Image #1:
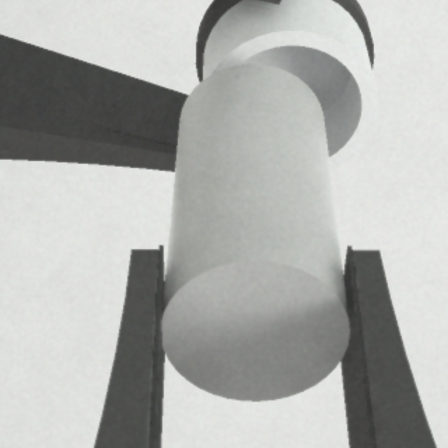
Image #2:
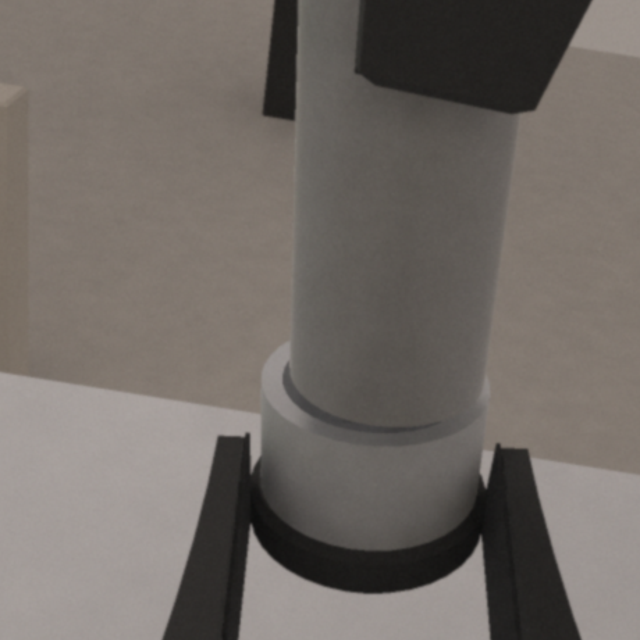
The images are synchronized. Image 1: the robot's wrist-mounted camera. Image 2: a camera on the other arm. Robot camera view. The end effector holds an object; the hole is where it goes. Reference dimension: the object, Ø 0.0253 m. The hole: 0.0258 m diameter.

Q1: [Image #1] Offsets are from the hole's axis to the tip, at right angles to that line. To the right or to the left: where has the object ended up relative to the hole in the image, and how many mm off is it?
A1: To the left, 7 mm
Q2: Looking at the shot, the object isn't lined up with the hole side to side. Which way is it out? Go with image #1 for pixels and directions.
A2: Left
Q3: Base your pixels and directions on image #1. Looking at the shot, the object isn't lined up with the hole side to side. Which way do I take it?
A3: Right
